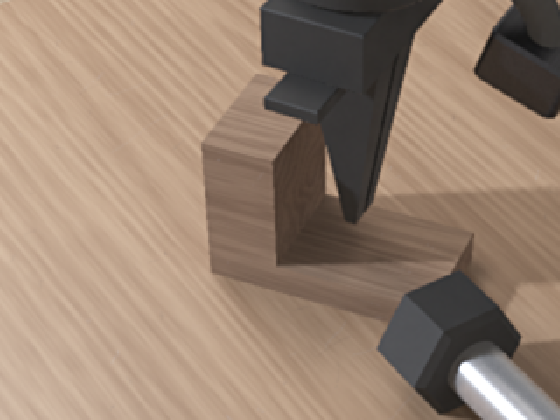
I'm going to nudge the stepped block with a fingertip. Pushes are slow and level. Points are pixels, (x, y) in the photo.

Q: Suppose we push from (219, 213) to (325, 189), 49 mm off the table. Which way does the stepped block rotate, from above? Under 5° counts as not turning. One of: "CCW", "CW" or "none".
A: CCW
